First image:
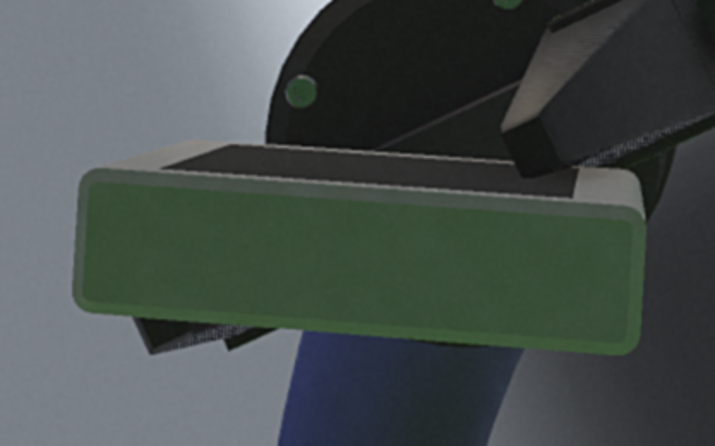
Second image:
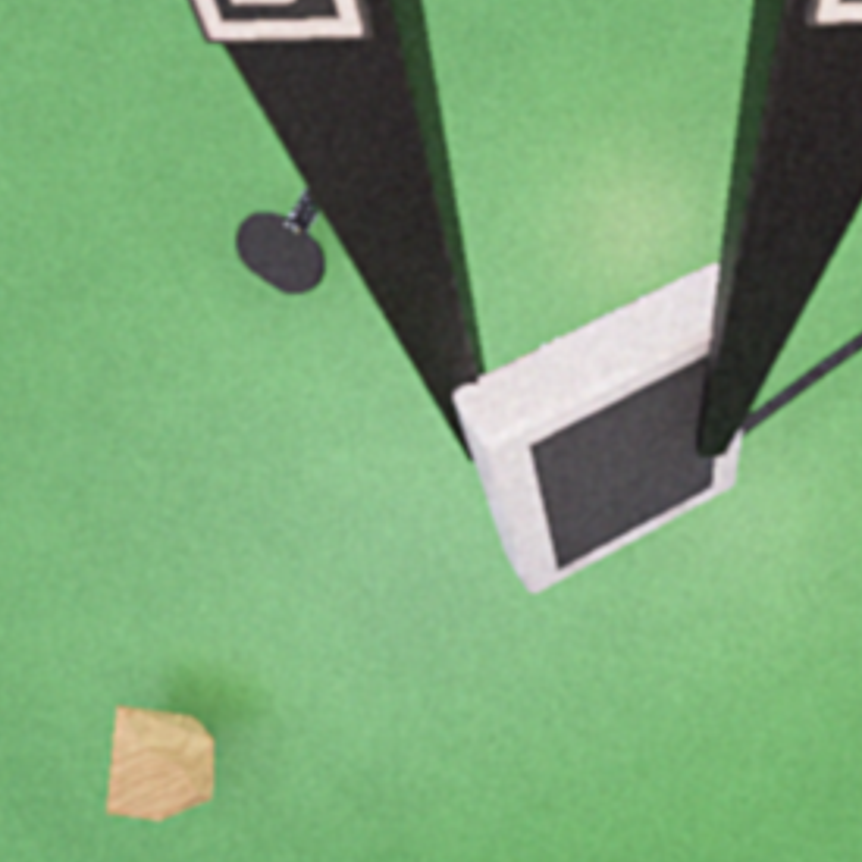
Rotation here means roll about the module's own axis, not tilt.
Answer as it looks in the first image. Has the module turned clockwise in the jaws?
yes
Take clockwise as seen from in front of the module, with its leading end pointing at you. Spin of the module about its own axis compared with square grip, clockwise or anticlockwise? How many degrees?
29 degrees clockwise
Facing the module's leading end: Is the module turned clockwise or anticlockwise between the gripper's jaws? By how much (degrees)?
29 degrees clockwise
